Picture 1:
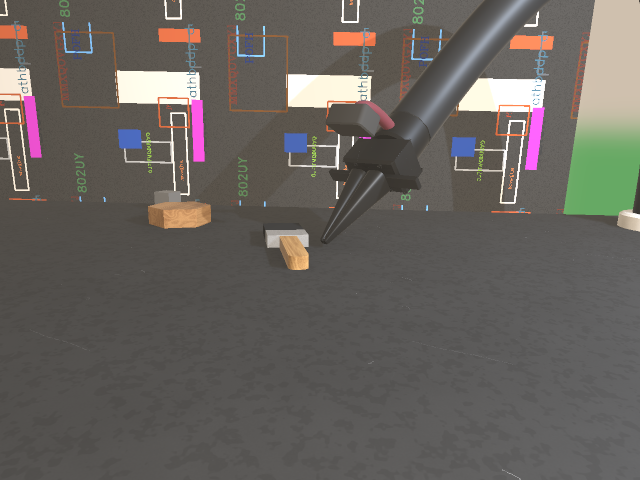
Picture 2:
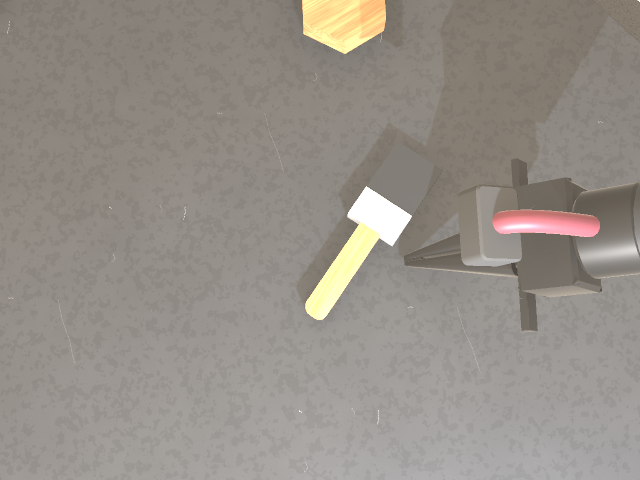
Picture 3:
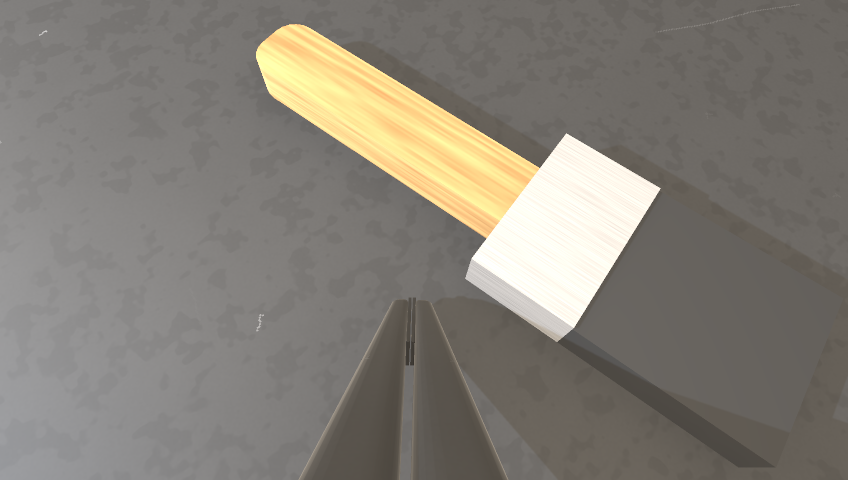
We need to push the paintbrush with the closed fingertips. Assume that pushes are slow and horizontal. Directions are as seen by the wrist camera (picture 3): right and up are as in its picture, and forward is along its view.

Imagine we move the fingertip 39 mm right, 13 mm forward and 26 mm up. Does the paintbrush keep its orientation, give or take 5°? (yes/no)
yes
